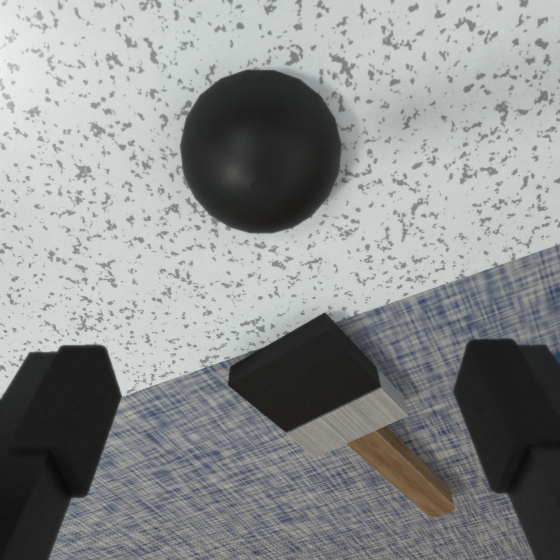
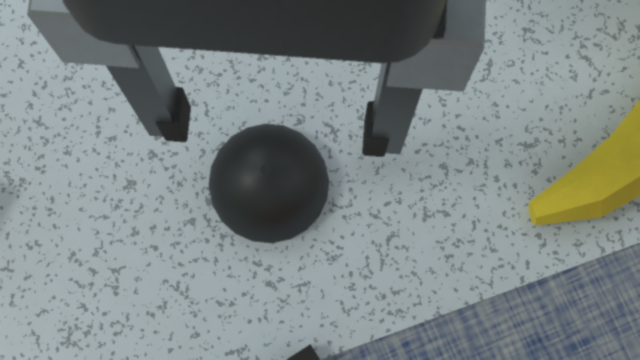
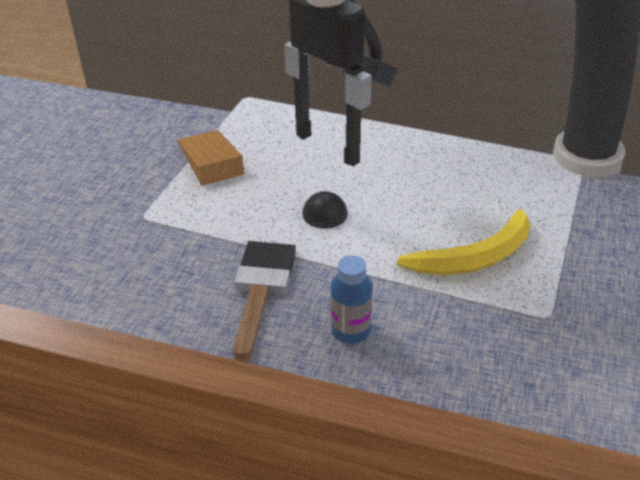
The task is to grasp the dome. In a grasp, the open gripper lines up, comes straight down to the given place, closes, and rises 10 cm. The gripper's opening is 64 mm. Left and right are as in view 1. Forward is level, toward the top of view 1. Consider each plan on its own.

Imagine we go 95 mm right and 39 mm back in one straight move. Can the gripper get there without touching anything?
Yes.

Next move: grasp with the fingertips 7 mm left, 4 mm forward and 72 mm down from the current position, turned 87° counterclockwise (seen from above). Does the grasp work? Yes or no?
No

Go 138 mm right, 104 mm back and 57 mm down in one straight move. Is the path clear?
No.

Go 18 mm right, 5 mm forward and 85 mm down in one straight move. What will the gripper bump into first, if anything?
The dome
